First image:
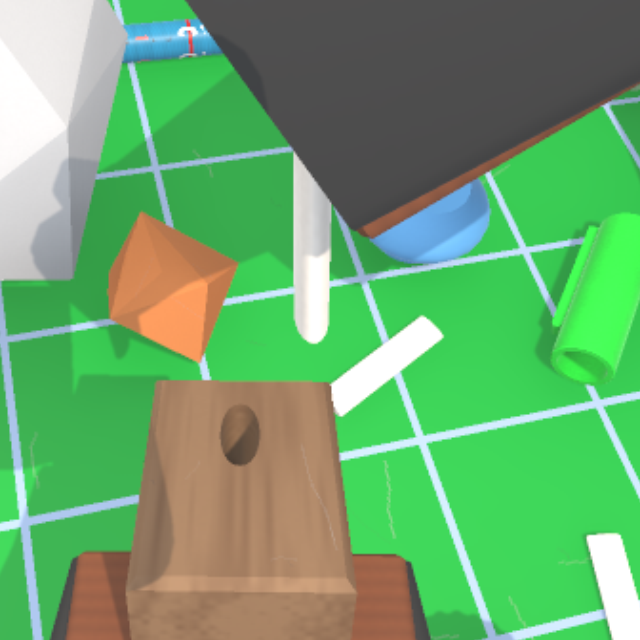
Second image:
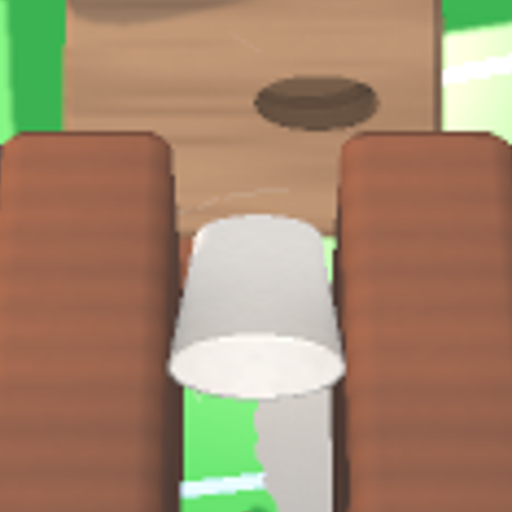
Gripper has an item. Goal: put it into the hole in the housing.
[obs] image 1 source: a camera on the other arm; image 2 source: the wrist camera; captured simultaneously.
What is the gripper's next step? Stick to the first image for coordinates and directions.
Tilt the item's back end 3° right, pivoting on its tip. Move the item 5.9 mm left and 4.4 mm away from the camera. Then guide it straight in.

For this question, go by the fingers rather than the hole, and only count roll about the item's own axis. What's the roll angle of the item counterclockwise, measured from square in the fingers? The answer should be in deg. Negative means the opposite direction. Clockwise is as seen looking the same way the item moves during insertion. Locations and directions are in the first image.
0
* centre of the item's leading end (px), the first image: [311, 315]
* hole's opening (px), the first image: [240, 433]
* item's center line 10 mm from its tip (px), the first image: [312, 205]
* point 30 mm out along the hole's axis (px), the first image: [242, 142]
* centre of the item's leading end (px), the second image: [258, 237]
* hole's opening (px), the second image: [317, 103]
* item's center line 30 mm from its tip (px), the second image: [256, 344]
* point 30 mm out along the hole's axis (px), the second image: [347, 181]
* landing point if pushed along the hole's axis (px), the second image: [252, 185]
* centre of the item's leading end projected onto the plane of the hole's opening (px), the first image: [301, 467]

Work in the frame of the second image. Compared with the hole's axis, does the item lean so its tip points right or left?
right

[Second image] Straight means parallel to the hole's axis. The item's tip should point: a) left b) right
a
